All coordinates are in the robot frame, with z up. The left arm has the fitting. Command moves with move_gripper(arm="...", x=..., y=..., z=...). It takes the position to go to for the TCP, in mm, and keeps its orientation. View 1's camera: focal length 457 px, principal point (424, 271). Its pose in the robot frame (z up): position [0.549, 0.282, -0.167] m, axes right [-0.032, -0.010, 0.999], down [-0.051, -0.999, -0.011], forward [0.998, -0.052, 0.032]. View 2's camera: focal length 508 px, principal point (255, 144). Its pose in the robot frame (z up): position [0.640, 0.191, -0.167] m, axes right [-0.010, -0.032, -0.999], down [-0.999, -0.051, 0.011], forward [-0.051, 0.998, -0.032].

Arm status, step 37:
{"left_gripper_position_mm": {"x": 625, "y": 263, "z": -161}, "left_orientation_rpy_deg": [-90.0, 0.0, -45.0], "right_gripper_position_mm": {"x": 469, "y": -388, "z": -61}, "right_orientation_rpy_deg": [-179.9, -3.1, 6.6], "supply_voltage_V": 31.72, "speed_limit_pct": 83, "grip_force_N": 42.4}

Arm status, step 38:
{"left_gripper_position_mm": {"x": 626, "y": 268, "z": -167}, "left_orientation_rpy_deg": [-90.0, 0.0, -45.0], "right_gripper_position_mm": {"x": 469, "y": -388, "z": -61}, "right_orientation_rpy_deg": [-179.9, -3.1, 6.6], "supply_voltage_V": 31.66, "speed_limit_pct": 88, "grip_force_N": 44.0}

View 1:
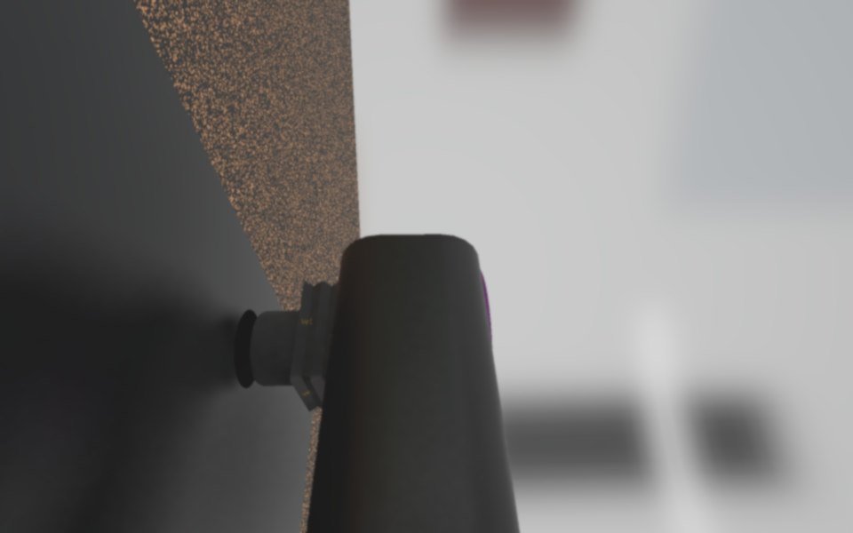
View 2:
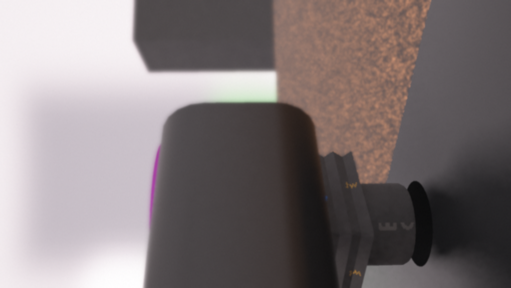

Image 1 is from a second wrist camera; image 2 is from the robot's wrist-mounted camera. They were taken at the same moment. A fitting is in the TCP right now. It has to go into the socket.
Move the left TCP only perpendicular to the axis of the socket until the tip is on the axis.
move_gripper(arm="left", x=626, y=268, z=-167)

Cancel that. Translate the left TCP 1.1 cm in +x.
move_gripper(arm="left", x=637, y=268, z=-167)

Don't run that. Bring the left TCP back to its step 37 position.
move_gripper(arm="left", x=625, y=263, z=-161)

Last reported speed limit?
88%
